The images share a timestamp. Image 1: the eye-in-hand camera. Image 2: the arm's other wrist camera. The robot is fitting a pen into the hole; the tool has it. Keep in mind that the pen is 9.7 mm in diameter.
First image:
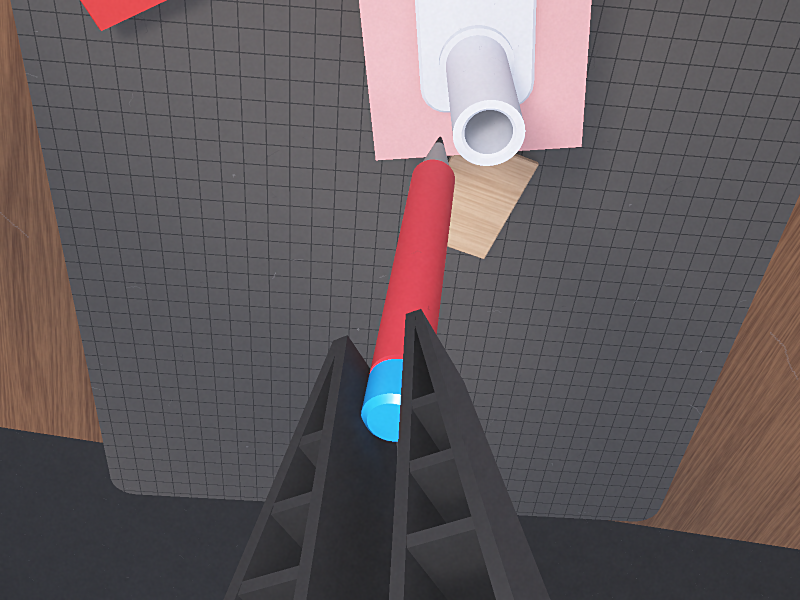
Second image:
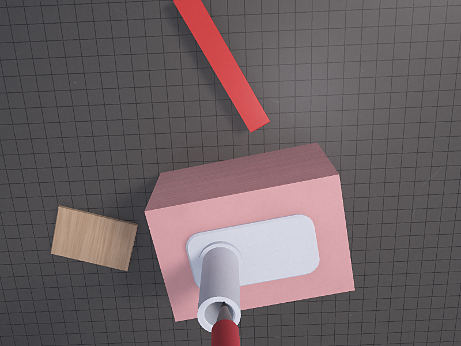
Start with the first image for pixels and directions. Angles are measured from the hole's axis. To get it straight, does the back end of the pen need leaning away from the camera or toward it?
Away from the camera
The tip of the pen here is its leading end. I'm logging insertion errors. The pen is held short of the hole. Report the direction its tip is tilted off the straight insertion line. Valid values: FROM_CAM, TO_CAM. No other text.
FROM_CAM
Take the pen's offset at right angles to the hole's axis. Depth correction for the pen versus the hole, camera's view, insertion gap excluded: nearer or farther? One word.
farther
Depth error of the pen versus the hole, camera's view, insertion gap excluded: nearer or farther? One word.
nearer
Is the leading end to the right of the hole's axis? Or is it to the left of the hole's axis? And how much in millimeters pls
Left, 12.2 mm
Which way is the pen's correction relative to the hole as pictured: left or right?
Right
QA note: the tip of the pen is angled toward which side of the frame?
Right
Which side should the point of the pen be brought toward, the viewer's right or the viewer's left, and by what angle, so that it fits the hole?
The viewer's left, 6°
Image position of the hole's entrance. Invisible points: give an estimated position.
(488, 133)
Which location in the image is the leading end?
(440, 138)
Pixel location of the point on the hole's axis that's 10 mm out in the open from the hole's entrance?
(492, 152)
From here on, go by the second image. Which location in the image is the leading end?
(223, 302)
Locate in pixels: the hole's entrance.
(218, 315)
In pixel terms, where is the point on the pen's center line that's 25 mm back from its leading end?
(225, 337)
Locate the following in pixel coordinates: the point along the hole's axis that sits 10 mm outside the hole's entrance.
(218, 330)
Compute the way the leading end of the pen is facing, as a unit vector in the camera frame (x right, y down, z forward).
[-0.03, -0.21, 0.98]
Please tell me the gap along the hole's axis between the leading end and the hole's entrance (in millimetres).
10.3 mm
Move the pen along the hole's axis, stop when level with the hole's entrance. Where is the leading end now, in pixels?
(224, 288)
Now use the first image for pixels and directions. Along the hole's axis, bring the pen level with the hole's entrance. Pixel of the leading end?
(438, 119)
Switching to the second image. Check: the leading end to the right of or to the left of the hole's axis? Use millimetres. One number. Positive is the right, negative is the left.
1.9
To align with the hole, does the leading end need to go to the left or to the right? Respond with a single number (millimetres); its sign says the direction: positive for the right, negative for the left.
-1.9
